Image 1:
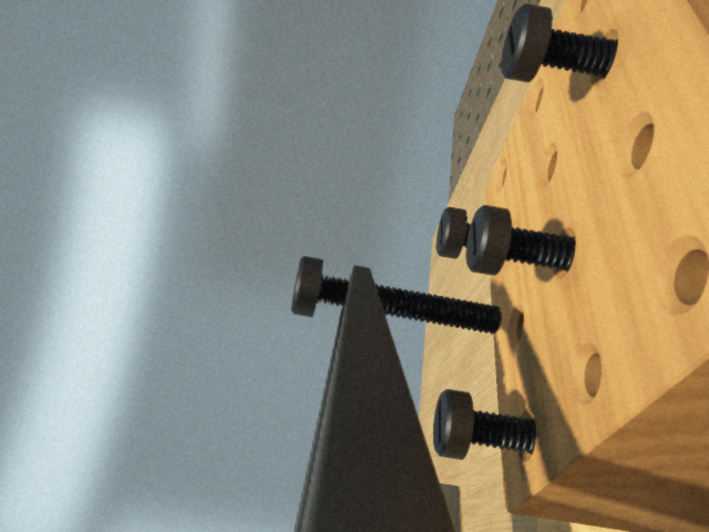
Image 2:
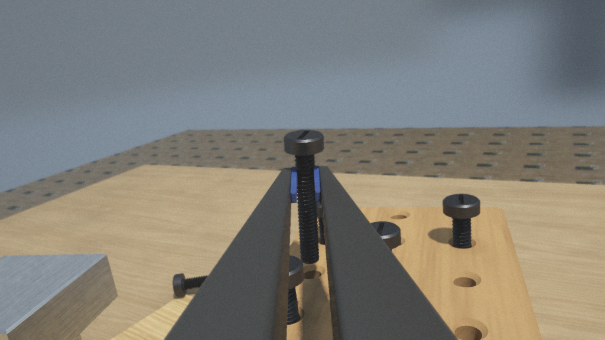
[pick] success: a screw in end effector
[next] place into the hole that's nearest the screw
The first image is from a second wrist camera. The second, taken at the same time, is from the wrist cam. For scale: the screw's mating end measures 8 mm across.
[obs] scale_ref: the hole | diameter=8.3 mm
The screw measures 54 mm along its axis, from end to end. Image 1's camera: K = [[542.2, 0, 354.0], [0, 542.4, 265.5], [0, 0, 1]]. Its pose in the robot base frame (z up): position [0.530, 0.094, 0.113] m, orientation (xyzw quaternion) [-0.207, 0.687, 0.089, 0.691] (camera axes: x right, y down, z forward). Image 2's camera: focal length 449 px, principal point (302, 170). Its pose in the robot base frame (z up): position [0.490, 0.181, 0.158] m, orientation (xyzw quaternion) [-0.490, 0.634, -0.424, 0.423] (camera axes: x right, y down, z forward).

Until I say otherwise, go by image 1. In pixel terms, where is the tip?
(496, 320)
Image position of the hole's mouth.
(515, 325)
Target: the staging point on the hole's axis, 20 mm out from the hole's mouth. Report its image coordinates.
(442, 313)
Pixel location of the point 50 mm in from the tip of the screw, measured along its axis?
(312, 287)
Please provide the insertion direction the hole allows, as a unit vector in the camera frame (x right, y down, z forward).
[0.99, 0.16, 0.03]
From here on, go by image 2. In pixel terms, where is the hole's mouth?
(311, 271)
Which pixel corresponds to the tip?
(309, 259)
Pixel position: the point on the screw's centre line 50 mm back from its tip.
(304, 145)
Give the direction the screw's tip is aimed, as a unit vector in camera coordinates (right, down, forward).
[0.05, 0.94, 0.35]
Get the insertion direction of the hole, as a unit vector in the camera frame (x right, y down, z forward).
[0.12, 0.95, 0.28]
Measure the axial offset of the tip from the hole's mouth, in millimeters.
5.2 mm
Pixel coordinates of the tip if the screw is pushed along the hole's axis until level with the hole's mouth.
(311, 270)
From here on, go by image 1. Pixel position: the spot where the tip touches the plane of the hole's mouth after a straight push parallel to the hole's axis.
(514, 323)
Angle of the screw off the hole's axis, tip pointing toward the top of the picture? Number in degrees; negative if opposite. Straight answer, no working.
-0.8
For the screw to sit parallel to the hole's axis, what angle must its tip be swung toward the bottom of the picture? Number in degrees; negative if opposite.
-0.8
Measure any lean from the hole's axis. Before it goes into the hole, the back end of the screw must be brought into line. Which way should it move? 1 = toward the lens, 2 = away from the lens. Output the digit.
2
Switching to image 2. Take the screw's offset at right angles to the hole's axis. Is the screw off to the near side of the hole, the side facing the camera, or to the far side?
far
